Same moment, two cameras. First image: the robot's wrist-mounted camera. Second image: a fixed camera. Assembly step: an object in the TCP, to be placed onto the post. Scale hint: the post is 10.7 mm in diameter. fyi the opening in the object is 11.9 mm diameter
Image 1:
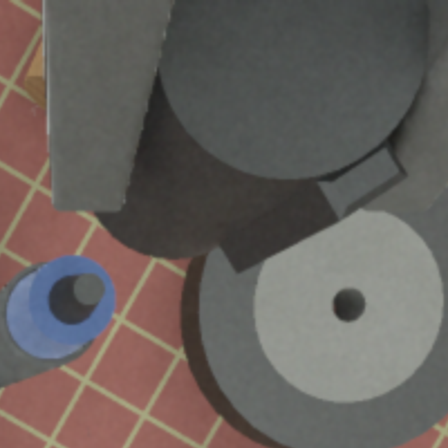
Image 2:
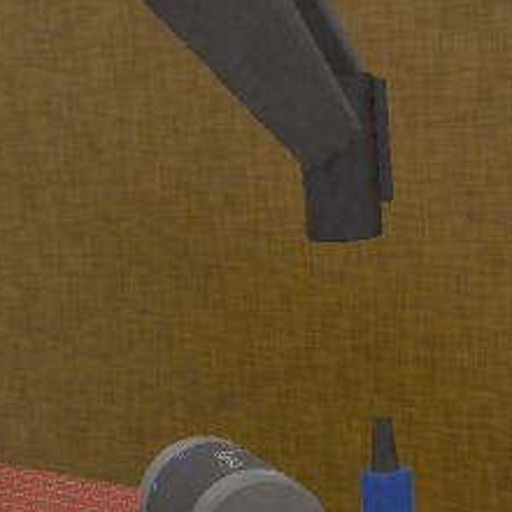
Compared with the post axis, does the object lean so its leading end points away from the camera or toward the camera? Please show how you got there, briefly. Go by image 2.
If it were straight, the object would be seen about 85° from end-on
It's seen about 82° from end-on
Its tail end leans 85 - 82 = 3° toward the camera, so its leading end points away from the camera
=> away
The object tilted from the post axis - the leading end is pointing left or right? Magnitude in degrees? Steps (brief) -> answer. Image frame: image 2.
Leading end at (345, 236)
30 mm back along its center line: (333, 76)
If it were straight, that would be at (335, 76)
The difference has a component of 1.9 px left
At about 5.42 px/mm, that's 1.9 / 5.42 = 0.4 mm
Its tail end leans asin(0.4 / 30) = 1° that way, so its leading end points right
=> right, 1°
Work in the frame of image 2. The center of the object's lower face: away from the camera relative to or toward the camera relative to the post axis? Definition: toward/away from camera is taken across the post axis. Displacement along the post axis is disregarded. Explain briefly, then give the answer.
Image 2: leading end at (345, 236), post at (382, 417)
Image 1: leading end at (174, 163), post at (89, 289)
Let g be the gap along the axis, d the offset away from image 2's camera, and s the offset to the right in image 2
s ≈ -5.0 mm
In image 2 it looks 34.3 mm out along the axis: 0.98 g + 0.18 d = 34.3
In image 1 it looks 10.1 mm out along the axis: 0.21 g + 0.94 d - 0.26 s = 10.1
Solving: g = 34.7 mm, d = 1.6 mm
=> away
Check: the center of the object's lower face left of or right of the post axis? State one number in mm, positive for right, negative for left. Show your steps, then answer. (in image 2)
Leading end at (345, 236), post at (382, 417)
Gap along the axis ≈ 34.6 mm
Pushed straight on, it lands at (355, 417)
Its miss has a component of 26.4 px left
Scale that way ≈ 5.3 px/mm
Offset = 26.4 / 5.3 = 5.0 mm
=> -5.0
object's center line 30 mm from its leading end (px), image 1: (290, 40)
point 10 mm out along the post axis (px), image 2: (379, 365)
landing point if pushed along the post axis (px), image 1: (89, 236)
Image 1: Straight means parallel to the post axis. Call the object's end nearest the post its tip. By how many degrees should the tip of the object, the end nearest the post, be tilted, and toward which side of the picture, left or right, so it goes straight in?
3° to the left
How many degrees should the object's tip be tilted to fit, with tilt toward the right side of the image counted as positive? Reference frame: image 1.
-3°
